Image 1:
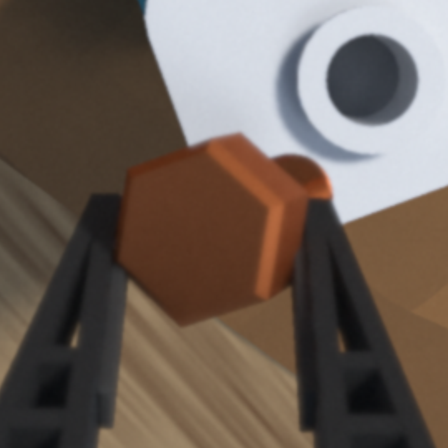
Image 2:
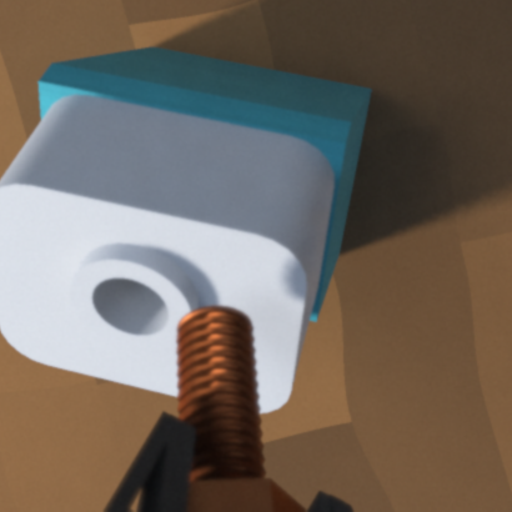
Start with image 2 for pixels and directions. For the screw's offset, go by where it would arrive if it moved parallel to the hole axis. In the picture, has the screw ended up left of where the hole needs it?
No

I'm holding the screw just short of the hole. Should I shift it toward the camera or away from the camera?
I should shift it away from the camera.

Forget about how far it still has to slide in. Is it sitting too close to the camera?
Yes

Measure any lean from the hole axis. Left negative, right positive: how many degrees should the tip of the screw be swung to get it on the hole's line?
19°

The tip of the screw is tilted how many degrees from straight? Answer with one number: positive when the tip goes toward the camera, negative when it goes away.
+3°

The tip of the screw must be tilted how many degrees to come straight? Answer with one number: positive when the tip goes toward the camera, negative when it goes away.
-3°

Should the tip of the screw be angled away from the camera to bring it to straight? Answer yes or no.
yes
